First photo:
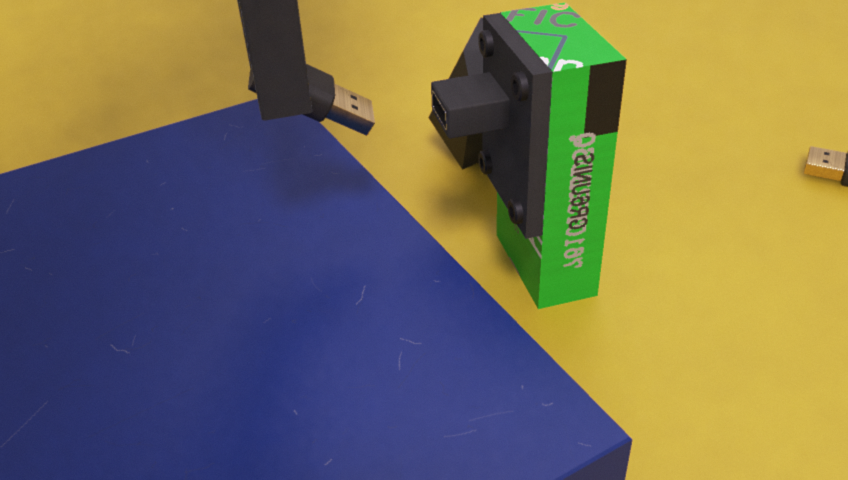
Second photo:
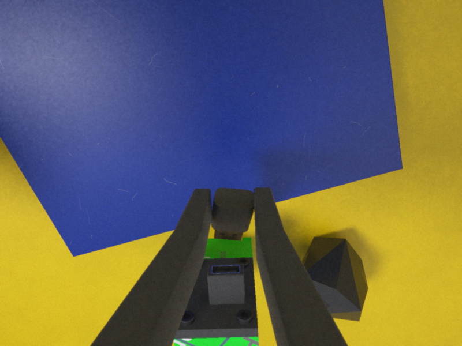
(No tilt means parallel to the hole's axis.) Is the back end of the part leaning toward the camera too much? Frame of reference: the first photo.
Yes
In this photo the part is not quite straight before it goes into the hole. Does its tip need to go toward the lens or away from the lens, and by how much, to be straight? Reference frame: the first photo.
Toward the lens, 10.9°
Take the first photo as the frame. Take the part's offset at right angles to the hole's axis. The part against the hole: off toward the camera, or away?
away
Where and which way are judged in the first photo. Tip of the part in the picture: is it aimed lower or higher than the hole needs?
lower
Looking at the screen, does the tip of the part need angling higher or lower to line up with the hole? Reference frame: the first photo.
Higher
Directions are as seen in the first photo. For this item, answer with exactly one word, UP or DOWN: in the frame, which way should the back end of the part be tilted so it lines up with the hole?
DOWN
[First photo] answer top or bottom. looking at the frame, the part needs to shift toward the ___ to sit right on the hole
bottom
